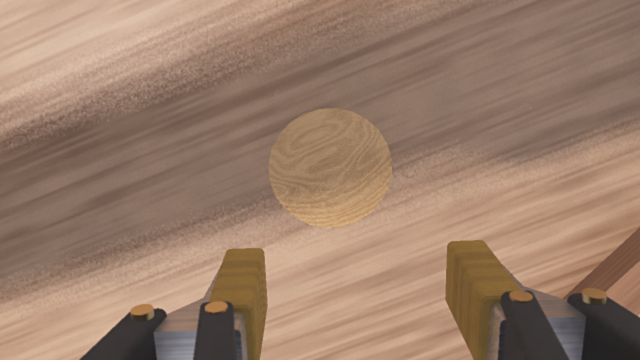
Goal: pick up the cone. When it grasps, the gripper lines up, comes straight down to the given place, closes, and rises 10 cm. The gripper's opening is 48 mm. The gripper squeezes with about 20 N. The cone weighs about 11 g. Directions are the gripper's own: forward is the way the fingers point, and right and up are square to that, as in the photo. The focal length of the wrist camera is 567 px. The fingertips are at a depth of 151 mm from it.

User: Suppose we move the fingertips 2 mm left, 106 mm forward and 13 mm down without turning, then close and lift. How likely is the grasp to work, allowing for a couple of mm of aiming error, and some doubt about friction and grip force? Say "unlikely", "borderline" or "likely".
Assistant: unlikely

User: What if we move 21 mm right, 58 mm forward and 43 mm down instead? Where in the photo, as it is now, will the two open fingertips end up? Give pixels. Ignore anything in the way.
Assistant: (339, 309) and (462, 305)

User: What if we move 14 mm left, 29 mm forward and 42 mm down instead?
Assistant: (238, 355) and (380, 350)

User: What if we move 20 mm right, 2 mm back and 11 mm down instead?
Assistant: (342, 316) and (520, 310)

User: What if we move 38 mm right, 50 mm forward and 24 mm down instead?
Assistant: (383, 274) and (514, 270)

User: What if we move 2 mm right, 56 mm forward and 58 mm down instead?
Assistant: (289, 350) and (412, 345)

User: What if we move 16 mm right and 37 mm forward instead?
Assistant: (321, 228) and (467, 223)
